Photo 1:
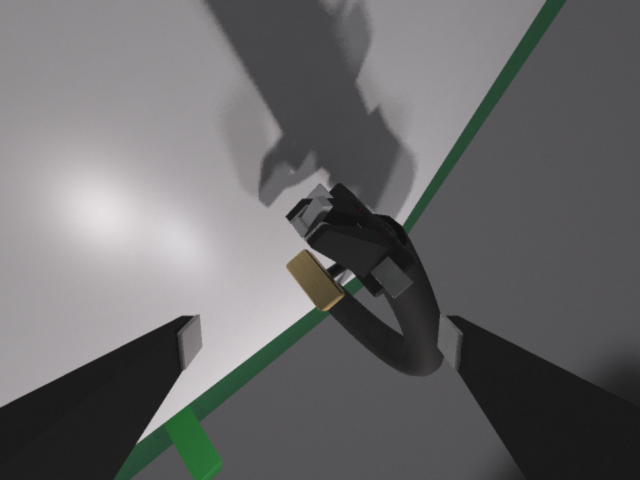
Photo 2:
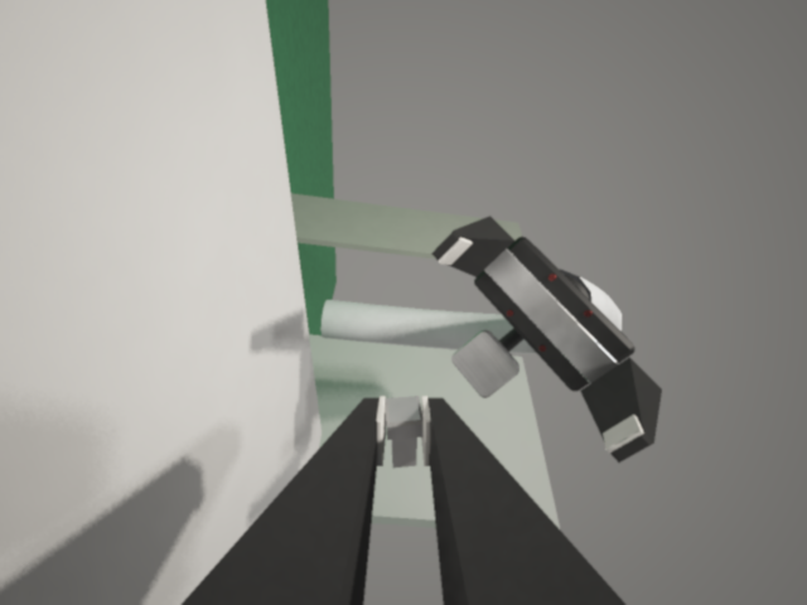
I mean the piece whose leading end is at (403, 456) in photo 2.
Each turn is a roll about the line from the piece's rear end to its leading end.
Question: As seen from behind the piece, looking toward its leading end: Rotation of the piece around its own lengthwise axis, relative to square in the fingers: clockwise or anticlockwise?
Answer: Anticlockwise
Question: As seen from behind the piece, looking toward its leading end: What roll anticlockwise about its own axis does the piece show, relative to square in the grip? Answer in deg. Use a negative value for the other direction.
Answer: 5.9
